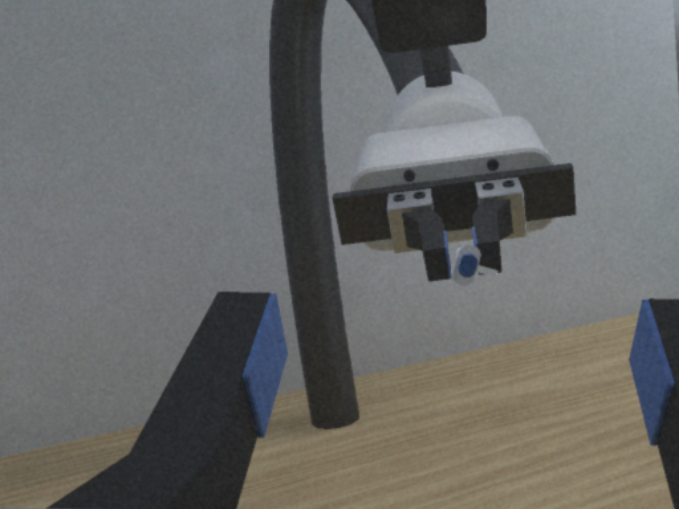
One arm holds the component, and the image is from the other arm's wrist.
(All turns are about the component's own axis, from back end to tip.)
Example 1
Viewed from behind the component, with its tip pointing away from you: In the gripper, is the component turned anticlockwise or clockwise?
anticlockwise

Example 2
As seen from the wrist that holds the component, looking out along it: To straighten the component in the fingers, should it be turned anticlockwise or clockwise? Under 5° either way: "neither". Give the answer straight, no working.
clockwise
